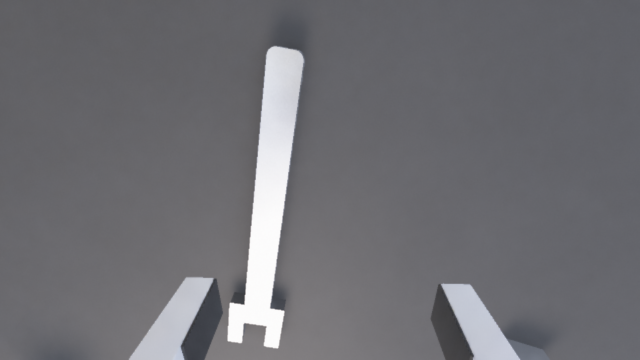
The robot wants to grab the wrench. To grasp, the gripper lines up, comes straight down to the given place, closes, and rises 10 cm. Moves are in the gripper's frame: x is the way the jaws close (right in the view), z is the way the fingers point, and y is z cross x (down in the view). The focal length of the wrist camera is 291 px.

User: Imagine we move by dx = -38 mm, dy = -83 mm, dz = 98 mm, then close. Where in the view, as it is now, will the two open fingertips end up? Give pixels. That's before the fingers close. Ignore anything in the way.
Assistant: (187, 20) and (320, 20)

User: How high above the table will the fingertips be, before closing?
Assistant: 3 mm

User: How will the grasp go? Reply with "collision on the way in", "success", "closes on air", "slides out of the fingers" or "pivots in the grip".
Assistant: closes on air
